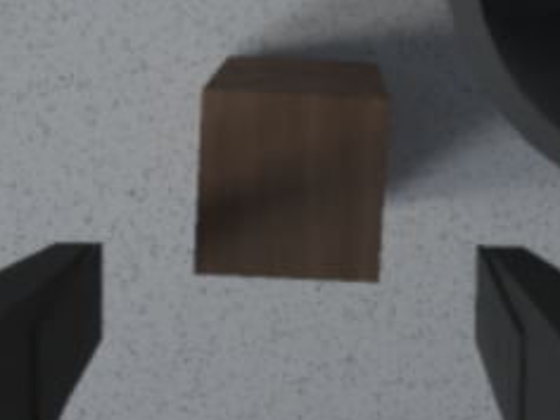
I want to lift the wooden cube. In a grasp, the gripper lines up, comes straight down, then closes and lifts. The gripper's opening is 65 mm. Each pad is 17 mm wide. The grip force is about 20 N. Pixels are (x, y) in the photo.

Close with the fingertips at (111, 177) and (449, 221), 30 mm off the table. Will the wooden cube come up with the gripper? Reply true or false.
true
